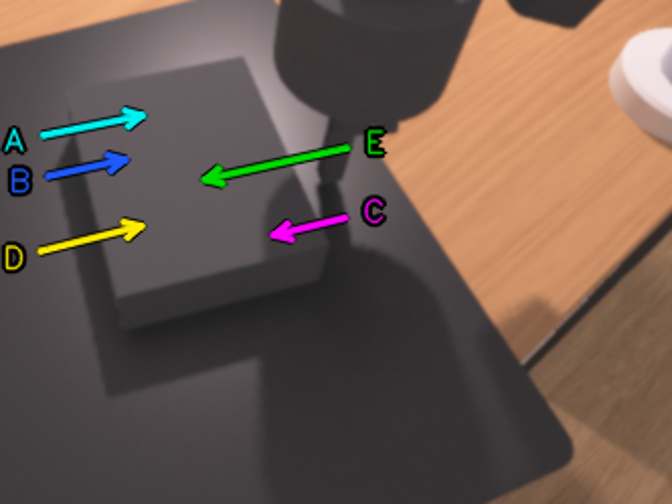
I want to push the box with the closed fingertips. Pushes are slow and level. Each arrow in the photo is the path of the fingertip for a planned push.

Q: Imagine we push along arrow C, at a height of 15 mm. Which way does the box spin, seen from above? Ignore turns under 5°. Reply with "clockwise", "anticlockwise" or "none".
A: clockwise

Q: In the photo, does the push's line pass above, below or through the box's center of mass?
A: Below it

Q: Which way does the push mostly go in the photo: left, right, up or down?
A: left

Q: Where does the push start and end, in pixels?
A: From (345, 217) to (274, 235)
